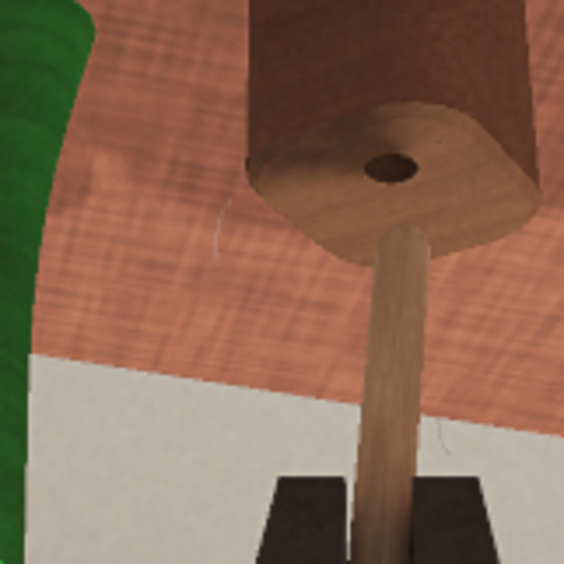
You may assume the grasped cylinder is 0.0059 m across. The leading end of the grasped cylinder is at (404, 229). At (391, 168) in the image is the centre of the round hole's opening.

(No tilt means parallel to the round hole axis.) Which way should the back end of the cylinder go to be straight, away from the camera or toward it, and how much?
Away from the camera, 4 degrees.
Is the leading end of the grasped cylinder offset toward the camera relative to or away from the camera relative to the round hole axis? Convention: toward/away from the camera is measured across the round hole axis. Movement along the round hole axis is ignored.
toward
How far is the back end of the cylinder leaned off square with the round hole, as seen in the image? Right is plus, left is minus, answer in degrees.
-5°
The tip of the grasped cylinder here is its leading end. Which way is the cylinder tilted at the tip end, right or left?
Right
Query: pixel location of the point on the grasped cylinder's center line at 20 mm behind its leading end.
(392, 393)
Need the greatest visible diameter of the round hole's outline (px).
54
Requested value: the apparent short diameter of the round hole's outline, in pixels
29
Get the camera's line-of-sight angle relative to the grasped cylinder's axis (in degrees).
56
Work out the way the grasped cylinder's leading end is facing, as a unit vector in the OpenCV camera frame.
[0.07, -0.82, 0.57]
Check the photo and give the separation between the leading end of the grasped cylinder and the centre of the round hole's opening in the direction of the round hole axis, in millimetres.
10.2
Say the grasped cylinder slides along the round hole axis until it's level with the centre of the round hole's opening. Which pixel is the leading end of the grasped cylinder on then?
(402, 149)
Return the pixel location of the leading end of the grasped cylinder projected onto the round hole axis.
(393, 247)
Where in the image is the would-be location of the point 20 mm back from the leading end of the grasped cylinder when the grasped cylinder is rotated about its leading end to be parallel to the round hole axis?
(410, 399)
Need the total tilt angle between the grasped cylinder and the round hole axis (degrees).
7
